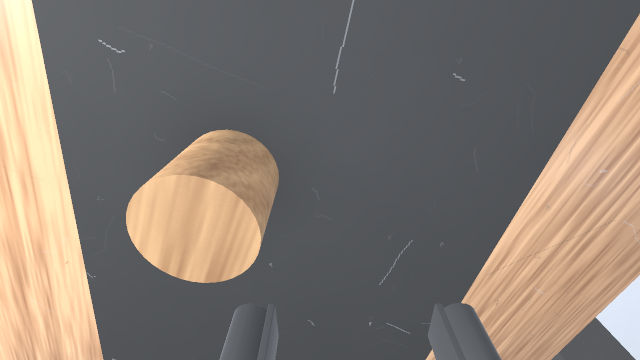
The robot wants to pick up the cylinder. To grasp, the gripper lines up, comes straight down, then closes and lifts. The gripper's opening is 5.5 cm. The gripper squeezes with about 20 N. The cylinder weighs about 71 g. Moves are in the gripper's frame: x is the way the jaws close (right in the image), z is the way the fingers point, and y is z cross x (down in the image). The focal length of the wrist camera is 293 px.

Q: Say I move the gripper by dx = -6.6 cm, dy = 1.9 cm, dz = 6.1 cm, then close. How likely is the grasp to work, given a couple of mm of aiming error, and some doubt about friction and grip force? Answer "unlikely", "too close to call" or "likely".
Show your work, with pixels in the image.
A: Open fingertips: (181, 248) and (275, 248)
Their height above the table: 1.5 cm
Way in: clear.
Between the pads: nothing. They close 0.5 cm to the side of it.
Answer: unlikely

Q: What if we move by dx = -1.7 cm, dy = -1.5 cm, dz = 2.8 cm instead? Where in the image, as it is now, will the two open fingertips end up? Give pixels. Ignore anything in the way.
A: (244, 237) and (374, 236)

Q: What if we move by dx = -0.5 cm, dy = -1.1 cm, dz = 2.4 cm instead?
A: (269, 250) and (402, 250)
